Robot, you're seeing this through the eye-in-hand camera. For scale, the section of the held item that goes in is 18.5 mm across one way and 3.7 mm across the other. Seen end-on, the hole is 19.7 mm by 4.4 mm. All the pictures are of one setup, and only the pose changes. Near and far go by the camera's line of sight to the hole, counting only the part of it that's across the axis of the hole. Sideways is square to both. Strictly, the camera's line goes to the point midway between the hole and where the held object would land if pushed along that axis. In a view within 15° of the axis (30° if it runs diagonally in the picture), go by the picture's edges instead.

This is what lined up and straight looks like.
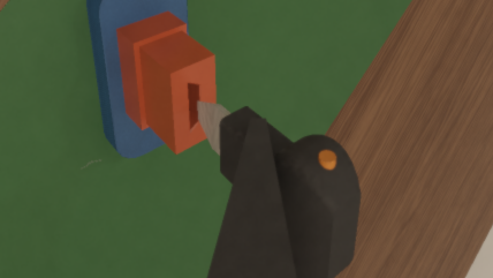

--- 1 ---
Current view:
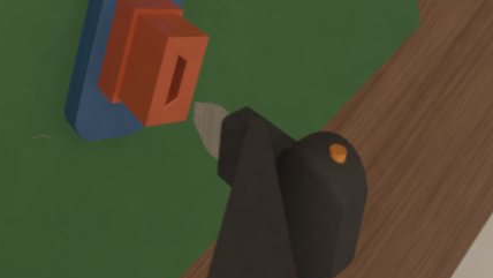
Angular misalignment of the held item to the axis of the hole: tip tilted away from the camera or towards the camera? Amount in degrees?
Towards, 2°
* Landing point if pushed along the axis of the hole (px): (174, 92)
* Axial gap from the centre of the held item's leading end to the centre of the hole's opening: 13.3 mm
